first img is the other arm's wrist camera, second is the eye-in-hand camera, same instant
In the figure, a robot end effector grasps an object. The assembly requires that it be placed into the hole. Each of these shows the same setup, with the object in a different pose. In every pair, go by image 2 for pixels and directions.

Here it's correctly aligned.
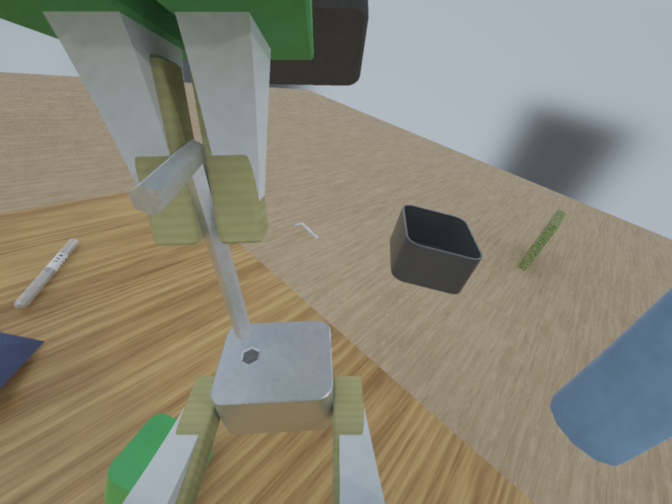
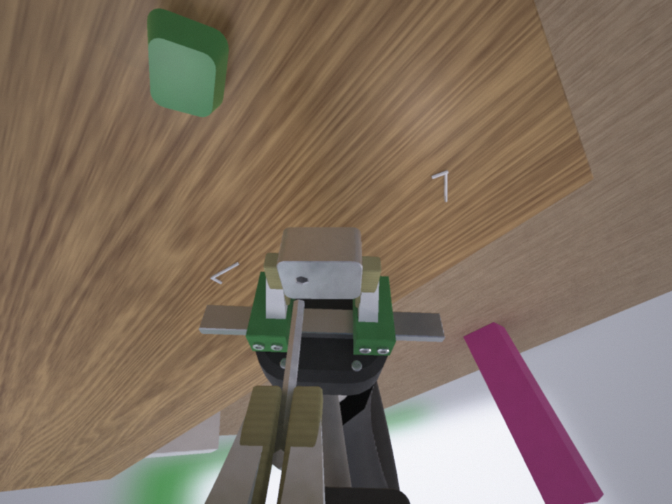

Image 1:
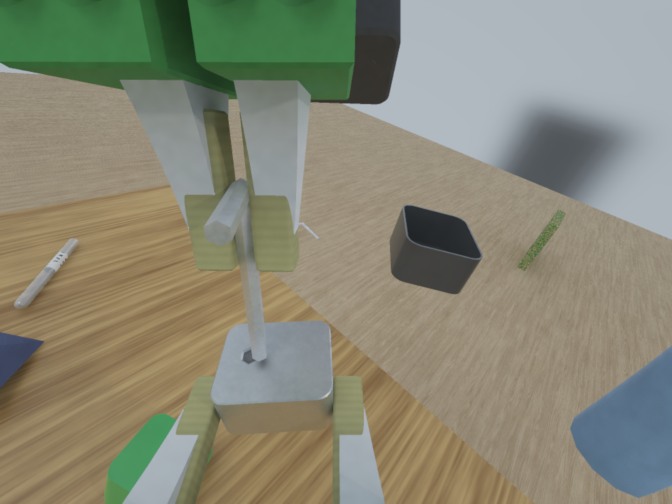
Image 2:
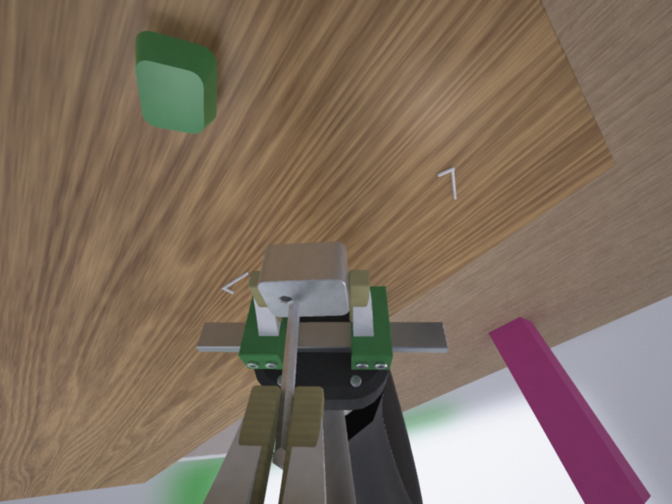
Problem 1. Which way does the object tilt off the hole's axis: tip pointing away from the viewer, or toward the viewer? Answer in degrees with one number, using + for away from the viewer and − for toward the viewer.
+5
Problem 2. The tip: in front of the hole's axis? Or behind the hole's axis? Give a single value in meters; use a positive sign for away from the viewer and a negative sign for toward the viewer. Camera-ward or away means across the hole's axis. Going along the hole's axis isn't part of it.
+0.0005
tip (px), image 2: (294, 306)
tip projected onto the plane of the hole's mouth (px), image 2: (295, 301)
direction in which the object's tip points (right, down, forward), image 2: [-0.03, -0.71, 0.71]

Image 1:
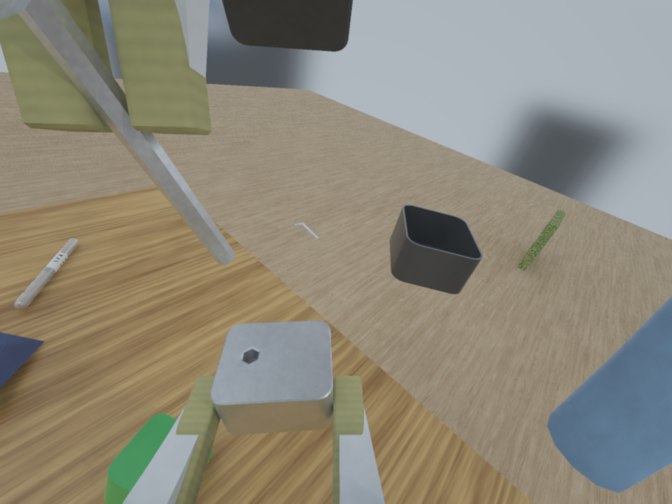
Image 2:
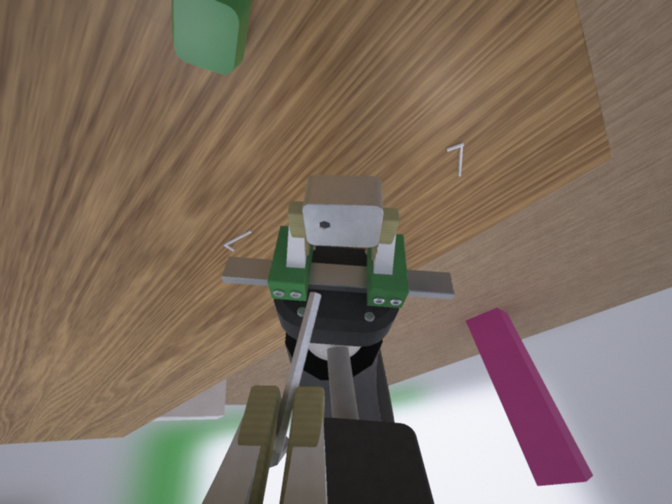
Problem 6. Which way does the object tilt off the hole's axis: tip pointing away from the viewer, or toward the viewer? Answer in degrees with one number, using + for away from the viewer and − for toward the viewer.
-16
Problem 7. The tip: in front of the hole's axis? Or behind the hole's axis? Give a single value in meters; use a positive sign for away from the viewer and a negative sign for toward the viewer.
-0.0024
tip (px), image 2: (315, 293)
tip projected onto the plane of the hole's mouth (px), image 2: (324, 221)
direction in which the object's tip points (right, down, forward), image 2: [0.22, -0.91, 0.36]

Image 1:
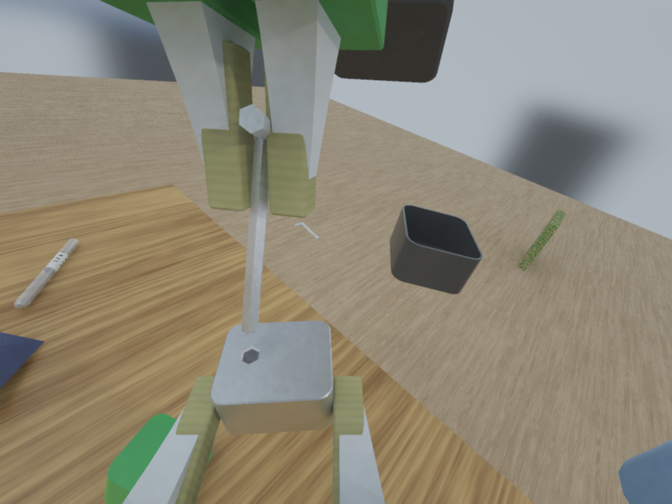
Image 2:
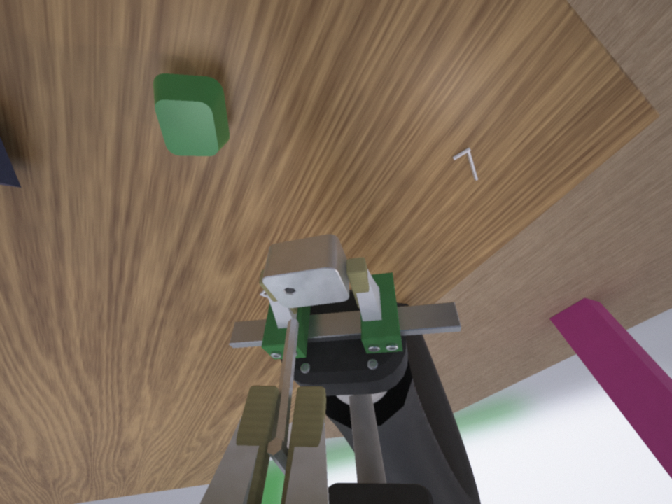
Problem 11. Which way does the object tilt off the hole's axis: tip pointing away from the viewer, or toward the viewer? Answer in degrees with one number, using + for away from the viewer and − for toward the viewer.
+22
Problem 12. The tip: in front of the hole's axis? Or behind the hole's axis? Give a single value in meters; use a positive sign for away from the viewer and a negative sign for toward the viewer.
+0.0006
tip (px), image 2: (293, 322)
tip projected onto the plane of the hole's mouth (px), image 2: (297, 293)
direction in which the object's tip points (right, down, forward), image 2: [-0.05, -0.47, 0.88]
